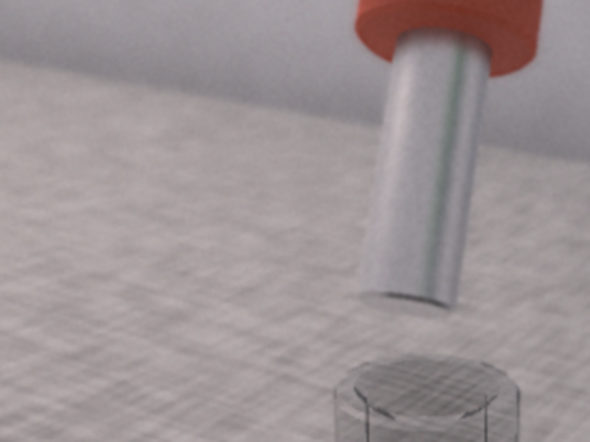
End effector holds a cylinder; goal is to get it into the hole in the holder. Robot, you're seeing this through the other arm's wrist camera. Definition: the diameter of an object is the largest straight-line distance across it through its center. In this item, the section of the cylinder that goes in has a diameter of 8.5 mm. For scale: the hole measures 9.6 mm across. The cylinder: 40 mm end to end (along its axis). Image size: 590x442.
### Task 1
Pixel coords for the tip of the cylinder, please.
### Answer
(405, 307)
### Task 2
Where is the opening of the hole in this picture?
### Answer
(426, 386)
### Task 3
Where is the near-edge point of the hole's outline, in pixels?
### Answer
(427, 411)
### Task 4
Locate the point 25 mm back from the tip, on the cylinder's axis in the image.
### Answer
(447, 29)
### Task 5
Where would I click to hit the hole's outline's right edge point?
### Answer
(487, 386)
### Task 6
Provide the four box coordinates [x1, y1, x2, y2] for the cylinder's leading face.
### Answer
[359, 297, 451, 318]
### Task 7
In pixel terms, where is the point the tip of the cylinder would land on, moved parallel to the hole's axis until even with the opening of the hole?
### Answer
(405, 363)
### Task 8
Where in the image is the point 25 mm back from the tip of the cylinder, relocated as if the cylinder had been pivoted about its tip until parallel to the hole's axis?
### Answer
(405, 2)
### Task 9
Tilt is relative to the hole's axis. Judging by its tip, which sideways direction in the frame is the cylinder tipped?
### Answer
Left
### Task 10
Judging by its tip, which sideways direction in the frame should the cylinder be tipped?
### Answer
Right
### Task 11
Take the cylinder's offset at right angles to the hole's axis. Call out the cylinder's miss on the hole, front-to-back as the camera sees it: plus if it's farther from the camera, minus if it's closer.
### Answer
+4.9 mm
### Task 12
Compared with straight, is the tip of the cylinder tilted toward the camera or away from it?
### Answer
The tip is tilted 29° toward the camera.
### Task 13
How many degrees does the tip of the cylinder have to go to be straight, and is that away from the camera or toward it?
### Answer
29°, away from the camera
